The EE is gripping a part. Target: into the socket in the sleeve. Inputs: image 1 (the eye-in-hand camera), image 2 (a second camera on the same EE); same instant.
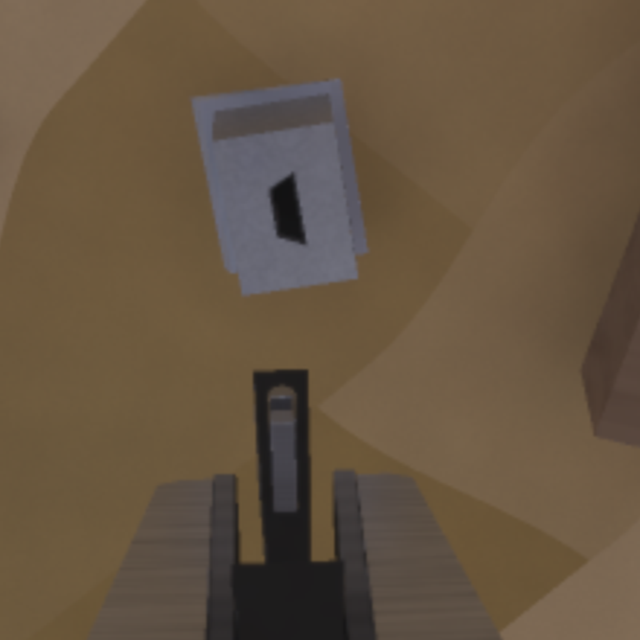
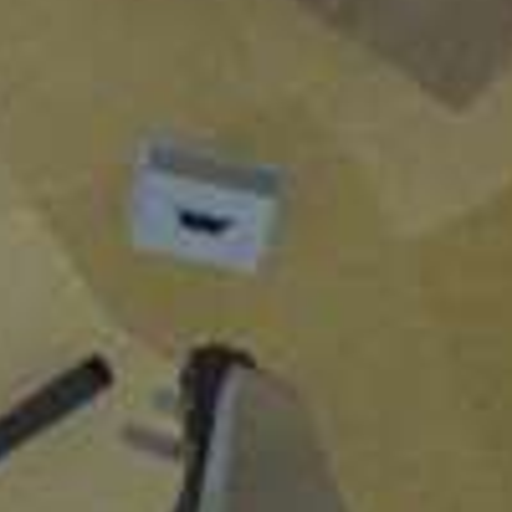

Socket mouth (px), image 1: (286, 211)
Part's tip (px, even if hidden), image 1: (281, 390)
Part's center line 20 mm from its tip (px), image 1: (286, 521)
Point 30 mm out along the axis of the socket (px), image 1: (294, 351)
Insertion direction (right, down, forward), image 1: [0.01, -0.39, 0.92]
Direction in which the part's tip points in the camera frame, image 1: [0.01, -0.39, 0.92]
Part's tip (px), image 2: (228, 350)
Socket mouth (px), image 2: (202, 223)
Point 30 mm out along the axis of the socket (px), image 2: (194, 337)
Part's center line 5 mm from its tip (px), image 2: (227, 373)
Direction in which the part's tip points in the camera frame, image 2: [0.00, -0.36, 0.93]
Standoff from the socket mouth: 28.4 mm
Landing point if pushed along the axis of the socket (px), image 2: (231, 241)
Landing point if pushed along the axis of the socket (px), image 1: (275, 253)
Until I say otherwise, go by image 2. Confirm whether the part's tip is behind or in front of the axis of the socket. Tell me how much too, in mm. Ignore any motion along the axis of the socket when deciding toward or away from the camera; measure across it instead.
3.1 mm behind
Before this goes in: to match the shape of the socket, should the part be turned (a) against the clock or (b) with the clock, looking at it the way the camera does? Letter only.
a
